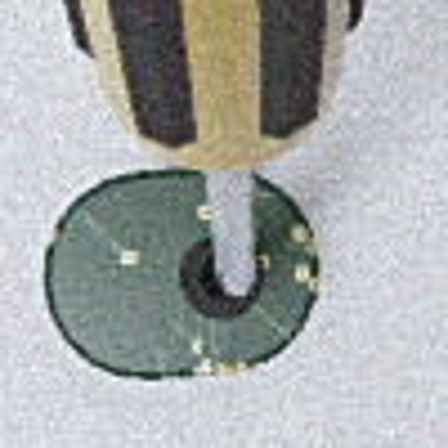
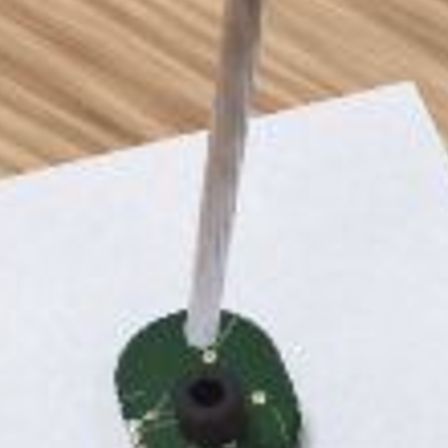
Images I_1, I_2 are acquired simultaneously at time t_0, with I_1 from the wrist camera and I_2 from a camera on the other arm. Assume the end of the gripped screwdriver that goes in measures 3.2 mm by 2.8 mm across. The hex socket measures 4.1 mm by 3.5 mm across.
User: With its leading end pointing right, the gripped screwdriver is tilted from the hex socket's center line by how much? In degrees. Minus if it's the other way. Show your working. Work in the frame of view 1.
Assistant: Leading end at x=235, y=278
50 mm back along its center line: x=226, y=138
If it were straight, that would be at x=218, y=298
The difference has a component of 6.4 px right
At about 15.63 px/mm, that's 6.4 / 15.63 = 0.4 mm
Its tail end leans asin(0.4 / 50) = 0° that way
So: 0
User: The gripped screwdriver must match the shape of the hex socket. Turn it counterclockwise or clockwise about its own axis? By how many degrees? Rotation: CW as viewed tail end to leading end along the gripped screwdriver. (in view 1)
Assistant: Can't tell exactly from this view: probably between 18° clockwise and 12° counterclockwise. I'd look again from closer, or from another side.
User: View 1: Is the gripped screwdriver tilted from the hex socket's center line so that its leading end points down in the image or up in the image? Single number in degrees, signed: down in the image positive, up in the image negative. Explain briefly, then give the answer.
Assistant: Leading end at x=235, y=278
50 mm back along its center line: x=226, y=138
If it were straight, that would be at x=218, y=298
The difference has a component of 160.2 px up in the image
At about 15.75 px/mm, that's 160.2 / 15.75 = 10.2 mm
Its tail end leans asin(10.2 / 50) = 12° that way, so its leading end points down in the image
So: 12
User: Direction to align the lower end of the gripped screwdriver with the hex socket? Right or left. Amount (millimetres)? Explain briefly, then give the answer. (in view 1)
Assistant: Leading end at x=235, y=278, hex socket at x=221, y=277
Gap along the axis ≈ 10.4 mm
Pushed straight in, it lands at x=238, y=275
Its miss has a component of 17.3 px right
Scale that way ≈ 11.38 px/mm
Offset = 17.3 / 11.38 = 1.5 mm
So: 1.5 mm left
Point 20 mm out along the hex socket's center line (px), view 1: x=214, y=283
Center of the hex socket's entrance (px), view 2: x=206, y=392
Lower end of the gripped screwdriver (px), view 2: x=200, y=337
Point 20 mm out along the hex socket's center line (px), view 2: x=183, y=257
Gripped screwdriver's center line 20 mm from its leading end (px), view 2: x=221, y=180
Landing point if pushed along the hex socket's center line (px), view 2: x=211, y=403
